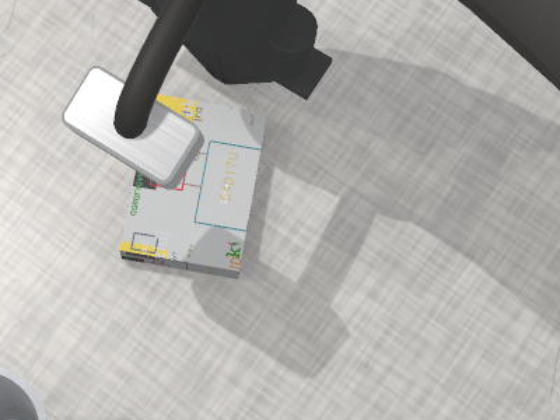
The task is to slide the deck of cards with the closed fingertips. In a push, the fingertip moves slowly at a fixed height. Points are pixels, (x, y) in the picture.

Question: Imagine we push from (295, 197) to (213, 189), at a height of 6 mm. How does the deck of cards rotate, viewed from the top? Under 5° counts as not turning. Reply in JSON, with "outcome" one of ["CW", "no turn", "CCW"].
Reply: {"outcome": "no turn"}
